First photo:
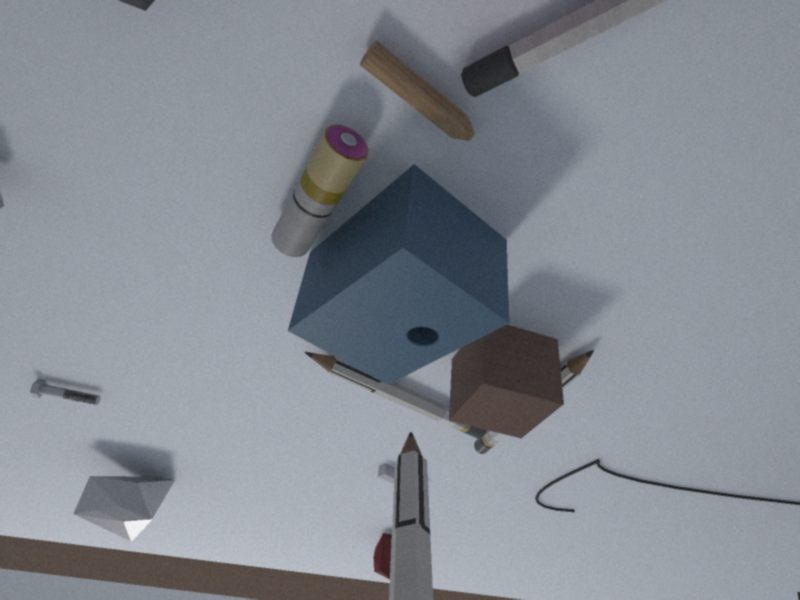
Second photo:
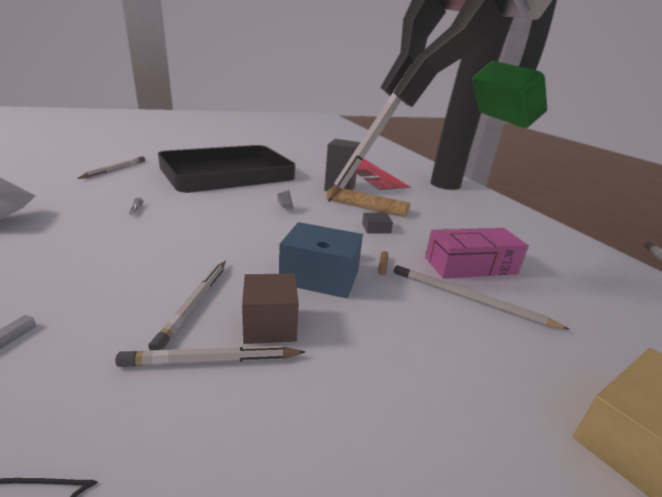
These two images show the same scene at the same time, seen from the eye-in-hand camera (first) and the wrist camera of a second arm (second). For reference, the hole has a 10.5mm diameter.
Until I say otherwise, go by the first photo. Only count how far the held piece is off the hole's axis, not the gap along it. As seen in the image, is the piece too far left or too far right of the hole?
Too far left
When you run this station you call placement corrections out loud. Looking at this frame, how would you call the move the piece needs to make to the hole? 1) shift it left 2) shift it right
2
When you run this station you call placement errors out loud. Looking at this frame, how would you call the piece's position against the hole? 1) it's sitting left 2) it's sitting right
1
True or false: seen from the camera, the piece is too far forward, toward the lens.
True
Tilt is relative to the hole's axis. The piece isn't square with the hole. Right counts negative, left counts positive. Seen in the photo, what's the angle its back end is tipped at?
-3°
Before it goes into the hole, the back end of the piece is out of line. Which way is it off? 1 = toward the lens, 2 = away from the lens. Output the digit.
1
